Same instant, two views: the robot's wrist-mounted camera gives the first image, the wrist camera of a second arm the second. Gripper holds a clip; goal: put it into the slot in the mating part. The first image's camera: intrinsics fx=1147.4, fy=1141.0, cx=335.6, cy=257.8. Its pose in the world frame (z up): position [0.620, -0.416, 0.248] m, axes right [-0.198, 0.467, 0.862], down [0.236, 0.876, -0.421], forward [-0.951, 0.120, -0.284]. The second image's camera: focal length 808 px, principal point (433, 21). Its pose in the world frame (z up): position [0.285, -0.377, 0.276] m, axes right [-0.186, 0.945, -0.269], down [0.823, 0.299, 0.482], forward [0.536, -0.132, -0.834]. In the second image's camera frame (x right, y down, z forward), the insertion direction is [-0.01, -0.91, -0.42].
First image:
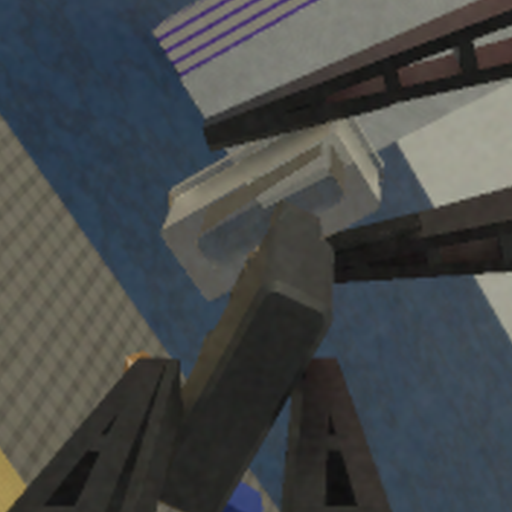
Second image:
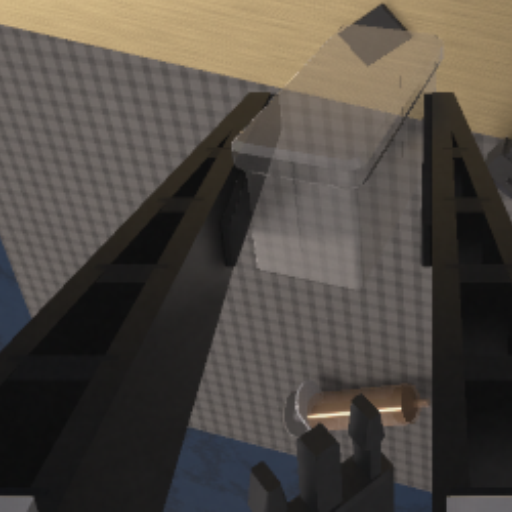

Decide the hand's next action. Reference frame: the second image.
Twist the clip 31.3 degrees clockwise, as seen from its back end. Shift the clip 11.1 mm to the right and 3.3 mm away from the viewer. Then push it straight in.
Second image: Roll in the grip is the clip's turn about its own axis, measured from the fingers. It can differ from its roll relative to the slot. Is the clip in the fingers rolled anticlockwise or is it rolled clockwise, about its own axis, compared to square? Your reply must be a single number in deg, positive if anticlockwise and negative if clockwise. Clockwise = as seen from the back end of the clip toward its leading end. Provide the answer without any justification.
-28.5
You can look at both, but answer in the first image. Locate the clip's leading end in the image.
(260, 282)
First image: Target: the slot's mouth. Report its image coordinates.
(269, 219)
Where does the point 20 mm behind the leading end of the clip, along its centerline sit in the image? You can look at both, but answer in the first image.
(251, 335)
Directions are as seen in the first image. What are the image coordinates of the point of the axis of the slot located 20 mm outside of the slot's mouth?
(263, 256)
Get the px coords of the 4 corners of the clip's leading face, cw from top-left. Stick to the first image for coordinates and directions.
(280, 197), (321, 218), (240, 361), (201, 343)
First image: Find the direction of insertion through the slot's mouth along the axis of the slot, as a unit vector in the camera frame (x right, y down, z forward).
[0.01, -0.39, 0.92]
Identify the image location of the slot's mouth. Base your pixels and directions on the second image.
(356, 199)
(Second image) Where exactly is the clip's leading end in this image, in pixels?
(317, 439)
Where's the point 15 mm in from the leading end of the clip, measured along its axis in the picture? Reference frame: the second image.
(320, 489)
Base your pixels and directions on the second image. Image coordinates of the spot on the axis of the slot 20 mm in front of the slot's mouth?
(361, 283)
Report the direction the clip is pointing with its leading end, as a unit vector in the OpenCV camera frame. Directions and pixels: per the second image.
[0.02, -0.91, -0.40]
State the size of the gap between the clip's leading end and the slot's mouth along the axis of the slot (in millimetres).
57.3
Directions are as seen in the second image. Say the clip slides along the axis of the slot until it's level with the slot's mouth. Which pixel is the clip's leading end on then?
(295, 217)
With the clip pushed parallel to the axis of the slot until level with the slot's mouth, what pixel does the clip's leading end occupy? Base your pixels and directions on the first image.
(280, 168)
